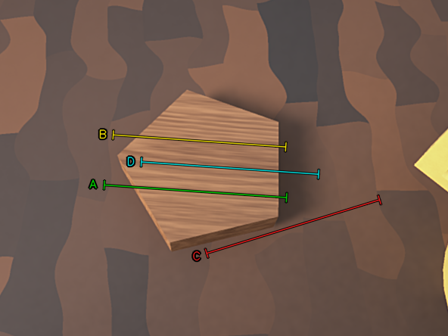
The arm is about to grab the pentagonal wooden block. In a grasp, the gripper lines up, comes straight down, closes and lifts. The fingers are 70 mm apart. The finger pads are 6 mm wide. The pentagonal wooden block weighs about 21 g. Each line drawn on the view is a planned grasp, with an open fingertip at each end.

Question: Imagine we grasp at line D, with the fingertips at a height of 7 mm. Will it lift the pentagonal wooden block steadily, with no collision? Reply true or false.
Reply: false
